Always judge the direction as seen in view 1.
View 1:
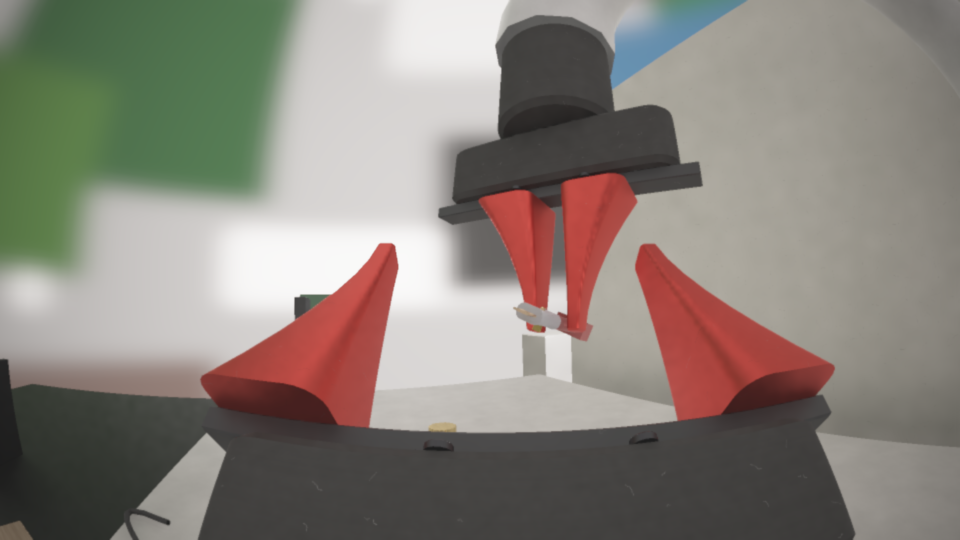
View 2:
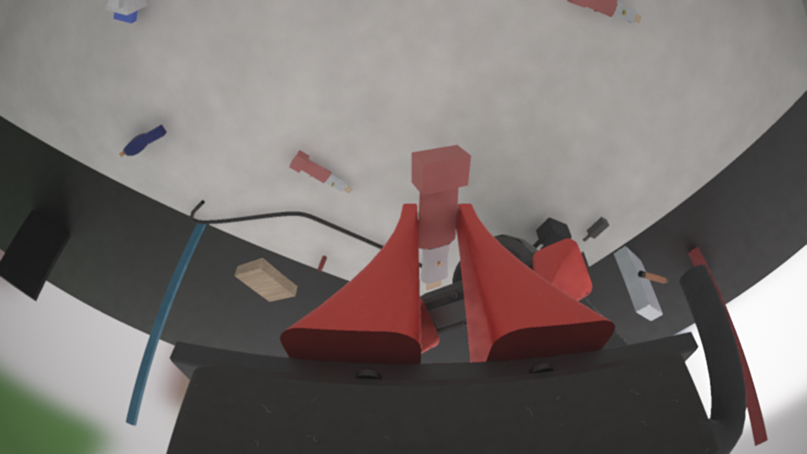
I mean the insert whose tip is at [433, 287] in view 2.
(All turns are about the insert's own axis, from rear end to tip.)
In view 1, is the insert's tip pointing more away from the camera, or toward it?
toward
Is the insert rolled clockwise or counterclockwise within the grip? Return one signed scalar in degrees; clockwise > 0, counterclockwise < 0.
+23
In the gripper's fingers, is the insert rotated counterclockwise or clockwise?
clockwise
